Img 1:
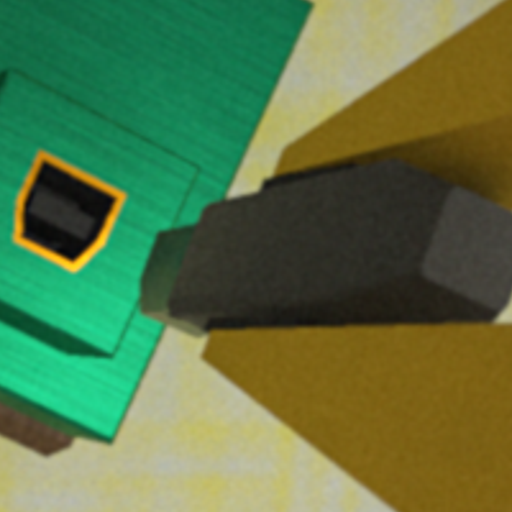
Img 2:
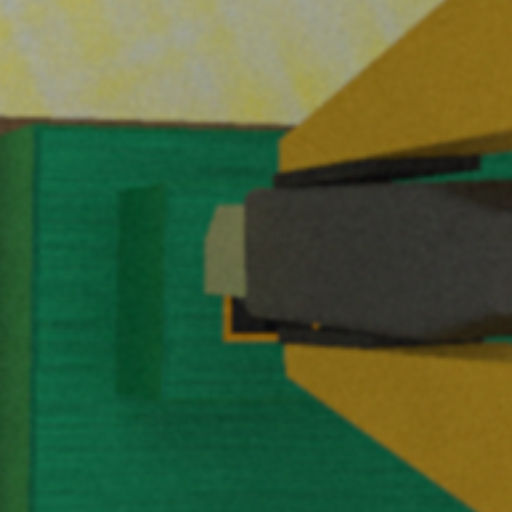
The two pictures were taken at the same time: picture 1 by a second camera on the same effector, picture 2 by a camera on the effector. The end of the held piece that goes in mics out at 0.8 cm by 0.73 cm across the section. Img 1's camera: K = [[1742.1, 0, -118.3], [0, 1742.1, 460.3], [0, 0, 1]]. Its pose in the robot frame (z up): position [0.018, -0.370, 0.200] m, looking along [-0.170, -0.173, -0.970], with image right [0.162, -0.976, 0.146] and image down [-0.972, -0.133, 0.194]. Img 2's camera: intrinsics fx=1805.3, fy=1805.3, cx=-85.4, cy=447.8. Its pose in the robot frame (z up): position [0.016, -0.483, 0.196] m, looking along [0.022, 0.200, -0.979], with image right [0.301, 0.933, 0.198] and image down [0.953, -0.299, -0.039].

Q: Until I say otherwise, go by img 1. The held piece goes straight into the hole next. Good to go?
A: Not yet. Roll the held piece 3° clockwise, as seen from its rear end. Shift the held piece 8 mm toward the top of the picture and 5 mm to the near side. Then guide it straight in.
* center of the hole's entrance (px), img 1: (63, 214)
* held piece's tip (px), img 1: (181, 287)
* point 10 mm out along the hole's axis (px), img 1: (97, 208)
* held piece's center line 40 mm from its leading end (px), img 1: (417, 257)
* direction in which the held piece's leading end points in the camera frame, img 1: [-0.22, -0.05, 0.97]
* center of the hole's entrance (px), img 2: (272, 293)
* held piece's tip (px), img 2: (248, 247)
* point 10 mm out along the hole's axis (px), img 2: (316, 293)
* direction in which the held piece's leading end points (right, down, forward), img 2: [-0.19, -0.13, 0.97]
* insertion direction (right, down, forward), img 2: [-0.20, -0.08, 0.98]
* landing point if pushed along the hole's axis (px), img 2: (187, 251)
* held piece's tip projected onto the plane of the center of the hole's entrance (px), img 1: (123, 289)
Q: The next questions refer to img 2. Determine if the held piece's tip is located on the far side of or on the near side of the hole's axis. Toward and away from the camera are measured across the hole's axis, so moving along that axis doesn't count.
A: near side
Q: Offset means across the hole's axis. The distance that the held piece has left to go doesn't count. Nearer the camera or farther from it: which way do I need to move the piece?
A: Farther from it.
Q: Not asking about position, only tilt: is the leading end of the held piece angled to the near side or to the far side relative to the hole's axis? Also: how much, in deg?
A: 0°
